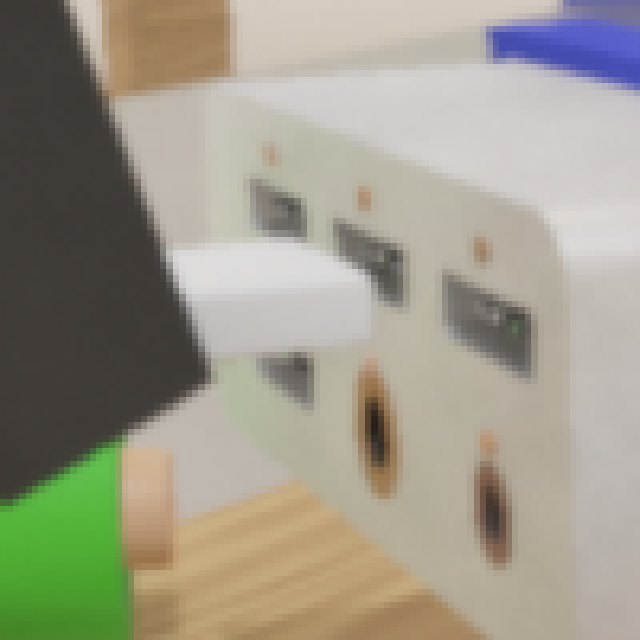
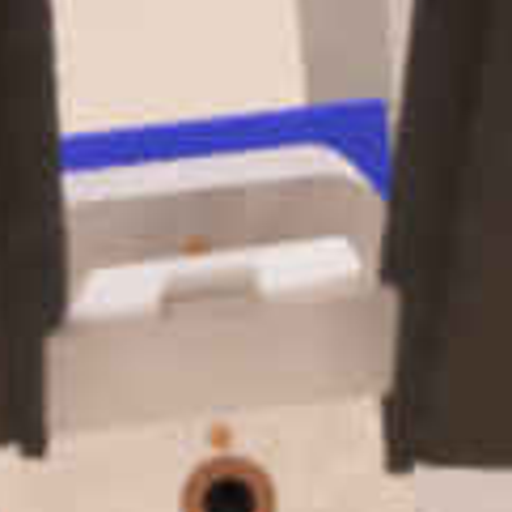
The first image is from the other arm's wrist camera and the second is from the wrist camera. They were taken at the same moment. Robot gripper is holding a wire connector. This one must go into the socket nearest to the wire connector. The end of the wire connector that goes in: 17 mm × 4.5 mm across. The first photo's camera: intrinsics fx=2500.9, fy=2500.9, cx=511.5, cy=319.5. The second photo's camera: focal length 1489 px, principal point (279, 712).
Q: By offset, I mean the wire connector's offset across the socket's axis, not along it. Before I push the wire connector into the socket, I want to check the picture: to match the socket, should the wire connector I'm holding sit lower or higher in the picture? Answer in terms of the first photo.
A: lower

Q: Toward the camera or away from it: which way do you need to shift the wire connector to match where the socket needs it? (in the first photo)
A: Away

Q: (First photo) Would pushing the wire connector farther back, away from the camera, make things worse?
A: No
